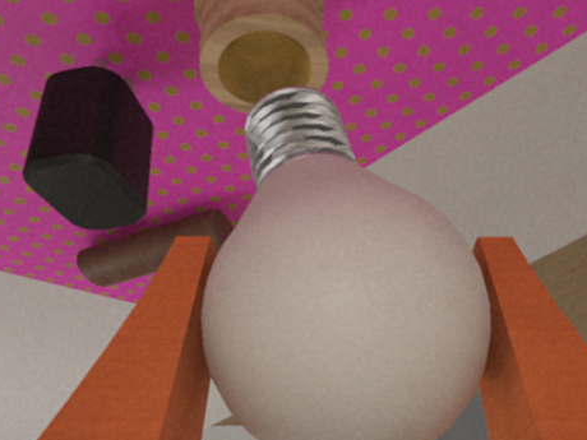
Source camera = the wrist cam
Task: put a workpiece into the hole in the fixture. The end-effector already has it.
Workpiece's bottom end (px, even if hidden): [291, 123]
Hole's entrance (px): [265, 70]
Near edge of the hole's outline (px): [260, 30]
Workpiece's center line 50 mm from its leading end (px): [335, 279]
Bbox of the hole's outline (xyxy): [217, 30, 312, 105]
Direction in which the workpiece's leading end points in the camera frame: [-0.23, -0.76, 0.61]
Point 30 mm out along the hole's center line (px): [272, 149]
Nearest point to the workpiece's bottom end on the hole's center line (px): [270, 126]
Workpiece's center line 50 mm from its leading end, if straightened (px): [312, 293]
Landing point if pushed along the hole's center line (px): [285, 68]
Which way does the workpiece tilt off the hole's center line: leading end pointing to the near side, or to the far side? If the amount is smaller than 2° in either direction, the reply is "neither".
Far side
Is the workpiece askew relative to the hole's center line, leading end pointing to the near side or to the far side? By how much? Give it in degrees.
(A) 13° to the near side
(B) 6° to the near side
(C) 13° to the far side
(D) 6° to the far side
D
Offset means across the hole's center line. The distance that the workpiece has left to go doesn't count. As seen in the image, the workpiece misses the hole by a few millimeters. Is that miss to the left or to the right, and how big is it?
To the right, 5.7 mm
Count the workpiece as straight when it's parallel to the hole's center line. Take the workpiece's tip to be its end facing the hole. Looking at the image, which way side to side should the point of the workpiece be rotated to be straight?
Right
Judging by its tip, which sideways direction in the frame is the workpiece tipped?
Left
